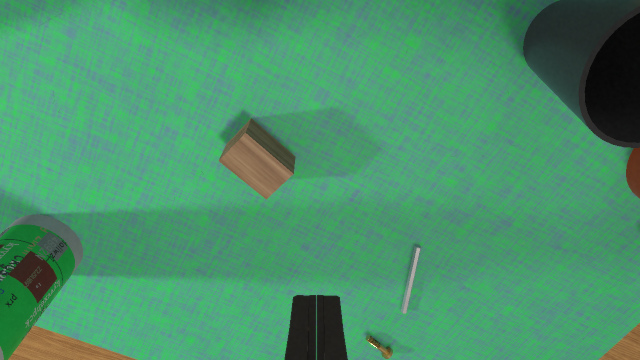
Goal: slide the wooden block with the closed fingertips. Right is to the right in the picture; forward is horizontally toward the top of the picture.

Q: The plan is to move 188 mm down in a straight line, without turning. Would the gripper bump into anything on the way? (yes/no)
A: no
